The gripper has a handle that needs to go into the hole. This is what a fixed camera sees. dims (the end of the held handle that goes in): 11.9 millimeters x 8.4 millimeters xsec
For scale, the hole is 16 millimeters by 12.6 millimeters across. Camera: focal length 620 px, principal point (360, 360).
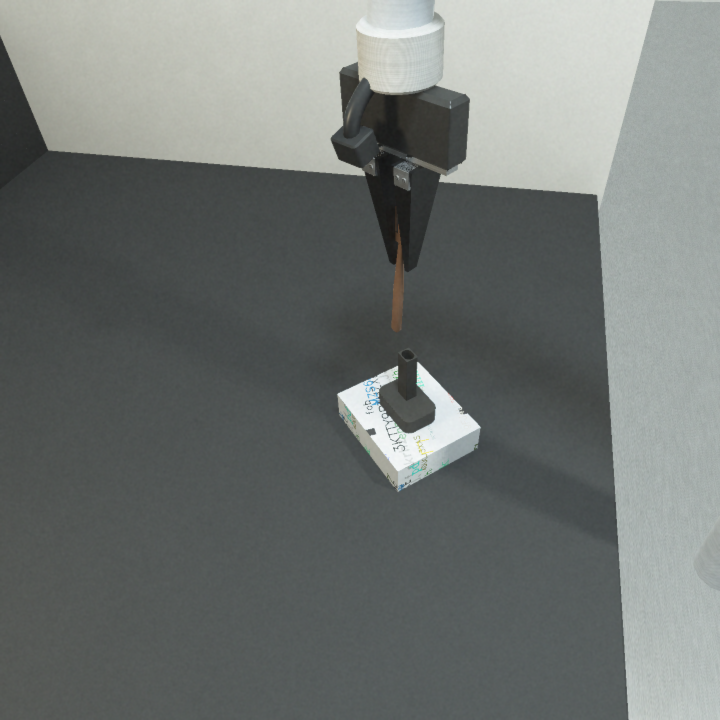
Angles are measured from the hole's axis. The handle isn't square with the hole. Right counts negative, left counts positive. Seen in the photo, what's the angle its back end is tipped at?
-2.2°
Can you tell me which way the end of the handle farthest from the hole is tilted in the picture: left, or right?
Right
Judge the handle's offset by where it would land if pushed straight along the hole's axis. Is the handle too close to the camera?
No.
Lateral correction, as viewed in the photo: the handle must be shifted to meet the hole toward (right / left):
Right
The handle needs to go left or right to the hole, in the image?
Right
